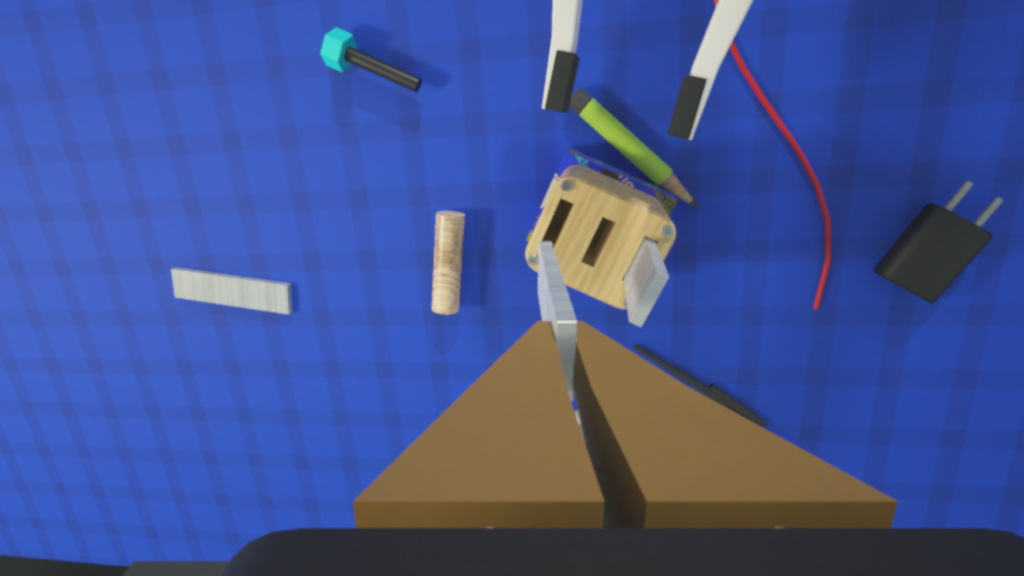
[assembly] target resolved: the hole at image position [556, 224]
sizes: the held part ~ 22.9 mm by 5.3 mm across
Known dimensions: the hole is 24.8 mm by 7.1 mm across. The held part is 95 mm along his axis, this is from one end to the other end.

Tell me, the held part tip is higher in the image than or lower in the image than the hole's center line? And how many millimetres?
Lower, 11.7 mm
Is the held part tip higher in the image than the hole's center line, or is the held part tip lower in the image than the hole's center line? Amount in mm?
Lower, 11.7 mm
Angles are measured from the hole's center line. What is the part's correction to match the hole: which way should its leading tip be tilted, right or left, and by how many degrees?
Right, 9.3 degrees
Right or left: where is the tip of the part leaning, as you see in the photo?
left
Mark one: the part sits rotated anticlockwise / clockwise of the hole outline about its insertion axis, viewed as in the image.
anticlockwise
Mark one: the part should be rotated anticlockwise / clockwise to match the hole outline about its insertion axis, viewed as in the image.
clockwise
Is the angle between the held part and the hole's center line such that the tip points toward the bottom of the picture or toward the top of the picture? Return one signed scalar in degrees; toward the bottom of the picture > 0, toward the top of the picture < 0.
+0.9
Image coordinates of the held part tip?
(544, 267)
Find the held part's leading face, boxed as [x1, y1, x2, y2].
[537, 241, 551, 292]
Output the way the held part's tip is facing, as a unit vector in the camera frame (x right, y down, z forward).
[0.00, -0.30, 0.95]
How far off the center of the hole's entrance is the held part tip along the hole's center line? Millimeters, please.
Can't tell exactly when looking along the axis: probably 27 to 55 mm. A look from the side would settle it.
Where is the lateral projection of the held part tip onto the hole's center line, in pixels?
(549, 241)
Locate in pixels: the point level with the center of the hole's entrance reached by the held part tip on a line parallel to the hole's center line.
(552, 247)
